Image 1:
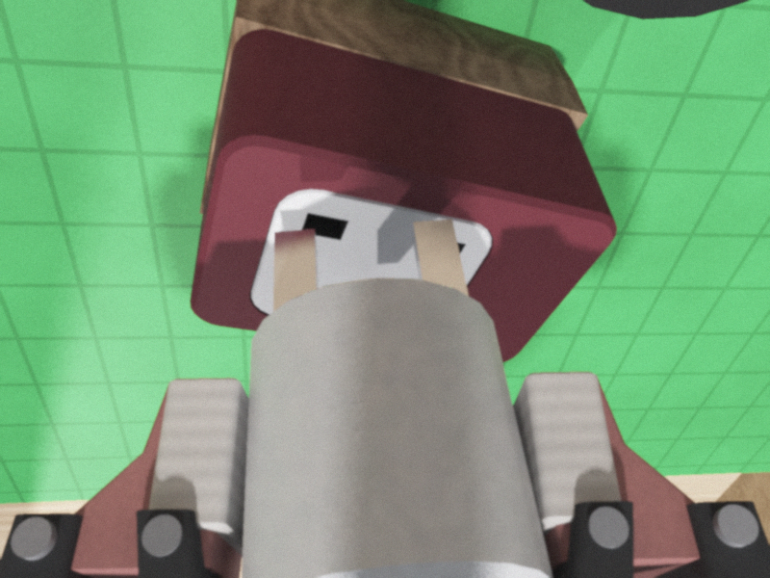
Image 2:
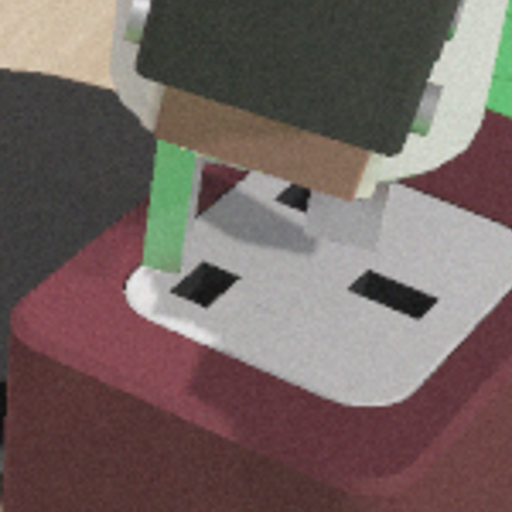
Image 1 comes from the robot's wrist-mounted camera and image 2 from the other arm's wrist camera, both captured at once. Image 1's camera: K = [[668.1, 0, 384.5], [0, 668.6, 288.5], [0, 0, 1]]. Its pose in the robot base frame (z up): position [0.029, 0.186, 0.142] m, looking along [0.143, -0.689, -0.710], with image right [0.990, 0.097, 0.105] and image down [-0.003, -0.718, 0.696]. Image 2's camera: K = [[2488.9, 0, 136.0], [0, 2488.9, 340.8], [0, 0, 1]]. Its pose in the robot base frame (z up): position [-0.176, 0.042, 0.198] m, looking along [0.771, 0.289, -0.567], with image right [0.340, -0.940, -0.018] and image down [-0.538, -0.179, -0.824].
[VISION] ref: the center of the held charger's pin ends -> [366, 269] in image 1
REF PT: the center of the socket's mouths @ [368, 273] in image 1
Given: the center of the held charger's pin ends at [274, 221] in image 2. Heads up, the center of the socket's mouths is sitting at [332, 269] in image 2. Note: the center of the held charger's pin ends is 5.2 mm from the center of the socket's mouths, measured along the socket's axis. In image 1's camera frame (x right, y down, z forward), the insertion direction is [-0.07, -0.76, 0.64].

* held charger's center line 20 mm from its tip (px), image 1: [375, 368]
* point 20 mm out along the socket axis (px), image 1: [375, 363]
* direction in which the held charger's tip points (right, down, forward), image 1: [-0.09, -0.78, 0.62]
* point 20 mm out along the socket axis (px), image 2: [354, 113]
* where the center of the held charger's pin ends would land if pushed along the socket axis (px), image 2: [269, 260]
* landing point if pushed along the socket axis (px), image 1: [364, 247]

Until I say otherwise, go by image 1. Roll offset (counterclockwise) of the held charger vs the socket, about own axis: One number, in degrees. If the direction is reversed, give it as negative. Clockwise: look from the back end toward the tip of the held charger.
20

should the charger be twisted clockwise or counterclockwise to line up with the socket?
clockwise

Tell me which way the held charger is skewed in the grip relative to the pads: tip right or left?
left

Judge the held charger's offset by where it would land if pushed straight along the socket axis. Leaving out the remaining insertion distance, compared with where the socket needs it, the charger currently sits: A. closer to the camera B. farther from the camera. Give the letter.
A

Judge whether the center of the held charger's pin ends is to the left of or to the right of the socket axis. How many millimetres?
left, 0.4 mm

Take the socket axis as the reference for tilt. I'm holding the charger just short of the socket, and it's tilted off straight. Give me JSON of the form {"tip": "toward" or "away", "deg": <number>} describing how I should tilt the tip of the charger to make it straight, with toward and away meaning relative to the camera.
{"tip": "away", "deg": 2}

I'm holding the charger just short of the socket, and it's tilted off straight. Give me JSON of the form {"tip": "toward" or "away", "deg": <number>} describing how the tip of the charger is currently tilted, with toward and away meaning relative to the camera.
{"tip": "toward", "deg": 2}

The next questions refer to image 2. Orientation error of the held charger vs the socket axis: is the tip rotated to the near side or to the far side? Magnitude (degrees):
near side, 1°
